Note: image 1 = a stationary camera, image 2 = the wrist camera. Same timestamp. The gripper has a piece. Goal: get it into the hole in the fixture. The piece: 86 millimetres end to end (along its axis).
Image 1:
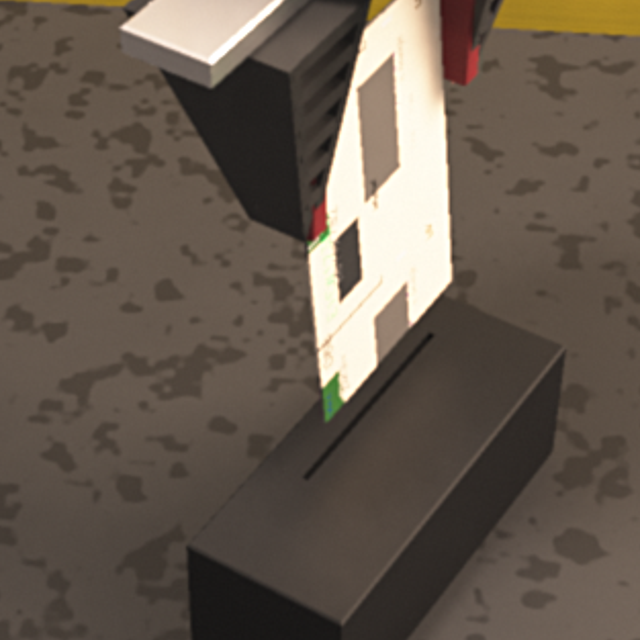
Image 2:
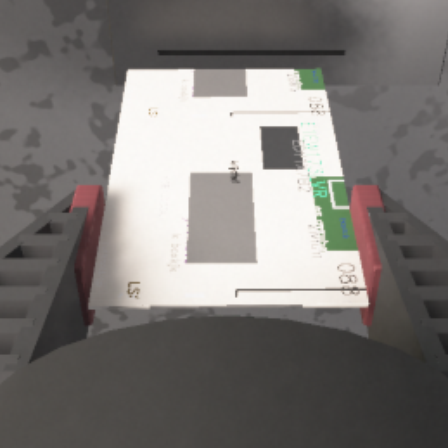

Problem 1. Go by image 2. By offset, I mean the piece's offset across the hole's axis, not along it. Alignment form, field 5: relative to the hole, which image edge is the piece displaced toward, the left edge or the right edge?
Left edge
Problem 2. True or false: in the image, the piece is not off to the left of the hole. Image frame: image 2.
False
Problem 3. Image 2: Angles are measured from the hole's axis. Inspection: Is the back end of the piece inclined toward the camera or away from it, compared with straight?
The back end is inclined 5° away from the camera.
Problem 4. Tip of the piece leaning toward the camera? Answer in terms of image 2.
Yes
